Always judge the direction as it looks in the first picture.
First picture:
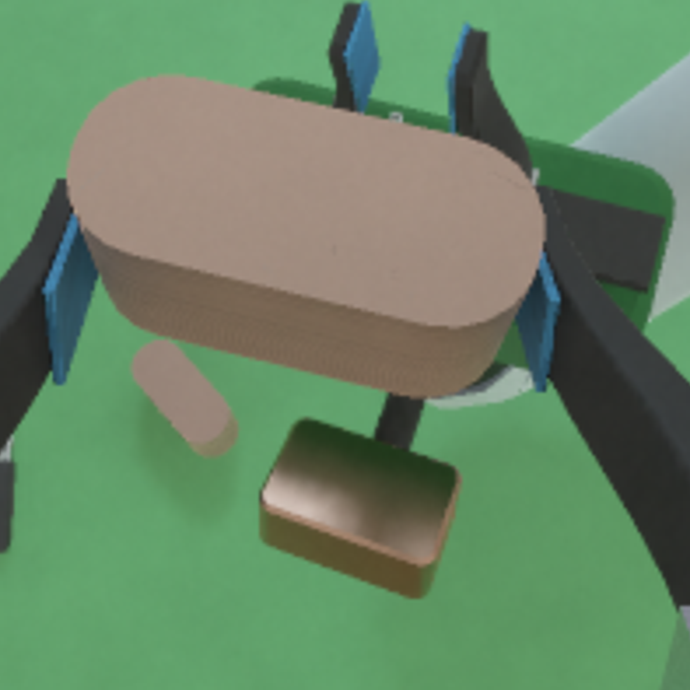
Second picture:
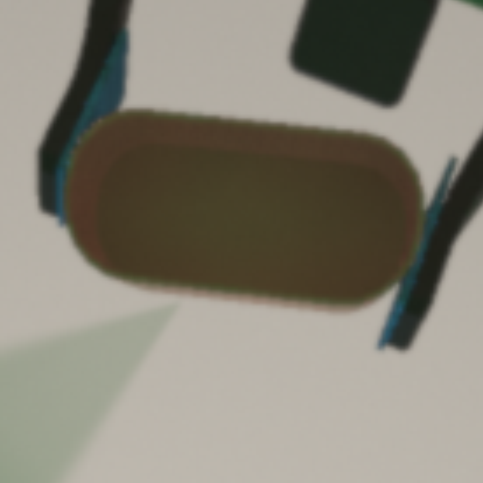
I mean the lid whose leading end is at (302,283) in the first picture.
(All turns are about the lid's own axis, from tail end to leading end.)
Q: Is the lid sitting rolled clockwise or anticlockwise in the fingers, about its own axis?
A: clockwise

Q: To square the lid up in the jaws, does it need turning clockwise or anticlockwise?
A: anticlockwise

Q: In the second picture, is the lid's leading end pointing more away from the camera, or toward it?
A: toward

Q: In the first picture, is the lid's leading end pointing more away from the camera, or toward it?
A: away
